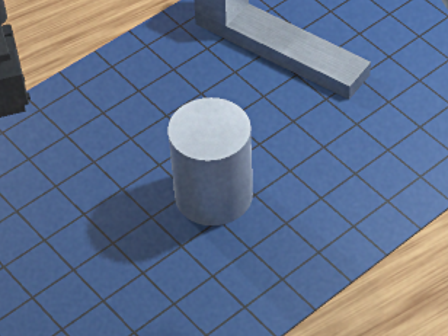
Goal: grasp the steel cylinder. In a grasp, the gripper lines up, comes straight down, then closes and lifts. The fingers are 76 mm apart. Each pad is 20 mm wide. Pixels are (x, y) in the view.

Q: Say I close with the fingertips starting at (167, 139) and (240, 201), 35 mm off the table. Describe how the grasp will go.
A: It's held firmly, and lifts cleanly.
